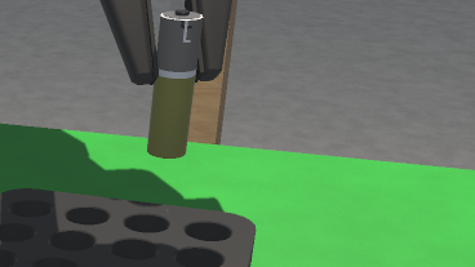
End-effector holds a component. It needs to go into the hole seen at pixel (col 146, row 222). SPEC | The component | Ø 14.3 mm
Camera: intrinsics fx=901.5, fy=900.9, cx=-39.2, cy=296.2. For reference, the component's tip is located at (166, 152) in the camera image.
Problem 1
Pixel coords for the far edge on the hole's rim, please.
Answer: (147, 213)
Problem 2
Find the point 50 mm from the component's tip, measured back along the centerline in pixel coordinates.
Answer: (181, 14)
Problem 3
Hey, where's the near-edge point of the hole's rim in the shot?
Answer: (145, 232)
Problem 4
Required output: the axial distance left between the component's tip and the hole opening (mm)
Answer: 11.5 mm
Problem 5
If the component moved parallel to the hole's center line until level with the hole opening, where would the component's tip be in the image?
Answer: (163, 181)
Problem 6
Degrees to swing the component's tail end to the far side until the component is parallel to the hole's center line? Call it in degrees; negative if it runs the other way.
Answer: 0
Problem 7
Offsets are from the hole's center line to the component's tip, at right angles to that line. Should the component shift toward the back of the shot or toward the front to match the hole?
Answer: Toward the front
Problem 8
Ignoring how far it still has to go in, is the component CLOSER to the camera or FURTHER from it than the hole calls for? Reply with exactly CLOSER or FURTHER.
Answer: FURTHER
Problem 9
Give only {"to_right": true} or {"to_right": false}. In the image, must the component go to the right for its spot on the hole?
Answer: {"to_right": false}
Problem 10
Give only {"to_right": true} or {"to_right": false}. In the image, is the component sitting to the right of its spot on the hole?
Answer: {"to_right": true}
